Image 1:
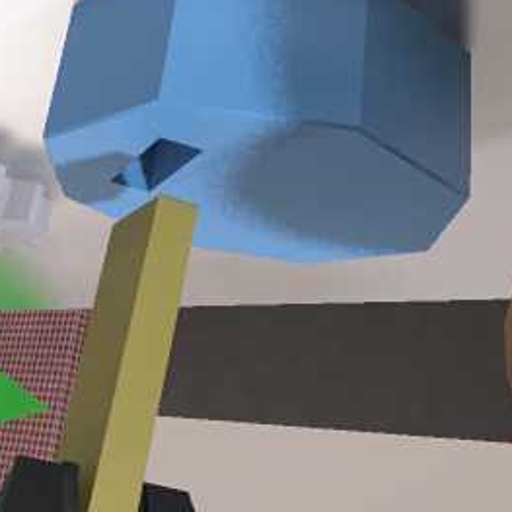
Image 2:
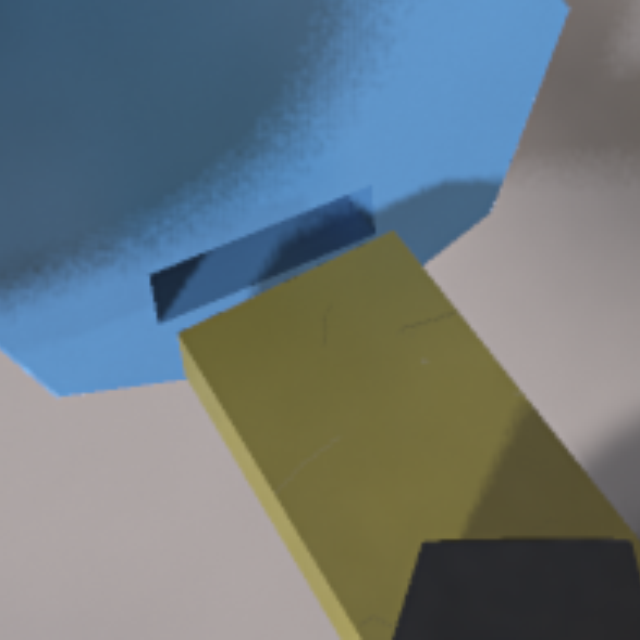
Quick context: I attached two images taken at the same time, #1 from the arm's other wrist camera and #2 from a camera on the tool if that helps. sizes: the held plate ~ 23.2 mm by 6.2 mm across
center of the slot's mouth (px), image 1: [153, 166]
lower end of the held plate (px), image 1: [153, 215]
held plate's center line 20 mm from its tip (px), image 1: [123, 346]
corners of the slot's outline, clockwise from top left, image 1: [109, 181], [159, 137], [204, 150], [148, 192]
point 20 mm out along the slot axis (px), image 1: [132, 291]
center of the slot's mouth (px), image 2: [267, 253]
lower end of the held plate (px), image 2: [291, 299]
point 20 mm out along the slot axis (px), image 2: [350, 385]
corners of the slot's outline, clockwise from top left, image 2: [148, 274], [371, 185], [375, 234], [158, 325]
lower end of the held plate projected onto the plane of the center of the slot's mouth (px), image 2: [259, 249]
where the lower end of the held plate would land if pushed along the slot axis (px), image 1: [161, 167]
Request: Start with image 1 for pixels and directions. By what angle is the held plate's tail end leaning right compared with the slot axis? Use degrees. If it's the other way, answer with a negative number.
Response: -3
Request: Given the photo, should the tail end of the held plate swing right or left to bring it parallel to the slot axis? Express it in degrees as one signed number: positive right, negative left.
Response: +3
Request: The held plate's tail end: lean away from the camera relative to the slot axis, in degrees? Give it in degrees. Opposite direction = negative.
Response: +2
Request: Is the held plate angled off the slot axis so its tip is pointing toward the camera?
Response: yes
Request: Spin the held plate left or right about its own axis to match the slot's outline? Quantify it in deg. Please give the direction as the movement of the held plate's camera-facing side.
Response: 1° right
